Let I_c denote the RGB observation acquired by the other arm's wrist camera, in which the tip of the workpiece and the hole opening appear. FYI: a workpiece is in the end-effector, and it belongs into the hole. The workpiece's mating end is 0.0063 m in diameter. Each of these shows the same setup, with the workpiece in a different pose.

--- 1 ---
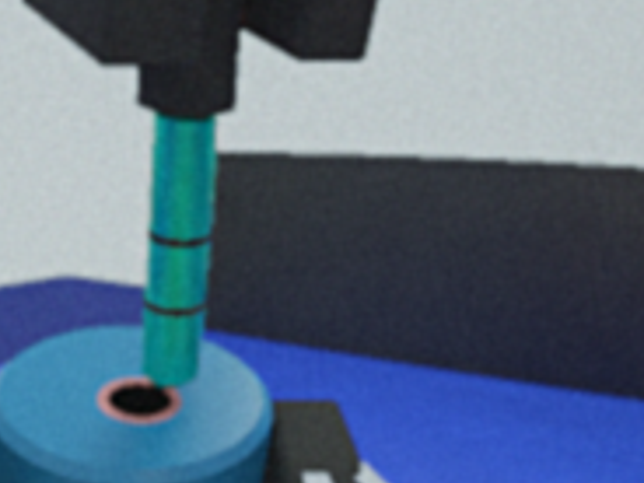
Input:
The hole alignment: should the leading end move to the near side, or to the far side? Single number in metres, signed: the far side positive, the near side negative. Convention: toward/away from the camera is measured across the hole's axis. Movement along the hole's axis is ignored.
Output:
-0.0027

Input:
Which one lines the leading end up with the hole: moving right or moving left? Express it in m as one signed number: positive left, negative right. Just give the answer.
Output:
0.0030

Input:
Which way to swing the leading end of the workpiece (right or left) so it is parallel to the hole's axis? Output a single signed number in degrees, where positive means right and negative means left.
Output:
0
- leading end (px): [169, 378]
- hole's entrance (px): [139, 399]
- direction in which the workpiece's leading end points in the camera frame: [-0.03, 0.92, 0.38]

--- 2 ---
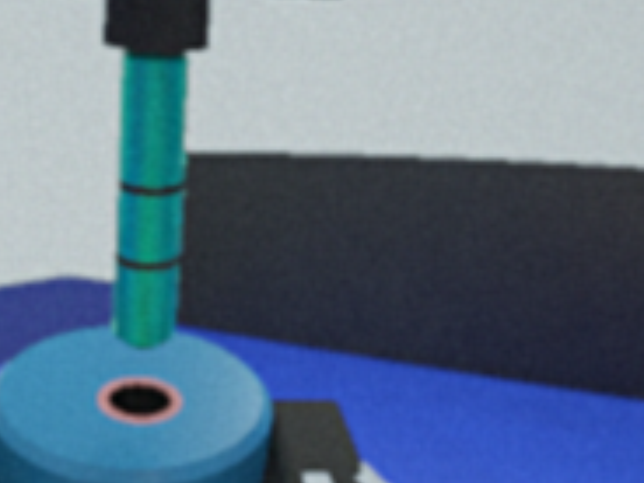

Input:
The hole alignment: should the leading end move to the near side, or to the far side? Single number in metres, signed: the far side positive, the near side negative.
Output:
-0.0001

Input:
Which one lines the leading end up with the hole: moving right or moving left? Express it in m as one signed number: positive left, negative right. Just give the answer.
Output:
0.0000

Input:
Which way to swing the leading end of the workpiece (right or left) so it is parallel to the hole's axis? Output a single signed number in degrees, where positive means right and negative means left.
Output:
0
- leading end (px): [143, 339]
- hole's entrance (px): [139, 399]
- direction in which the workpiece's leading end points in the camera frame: [-0.03, 0.92, 0.39]
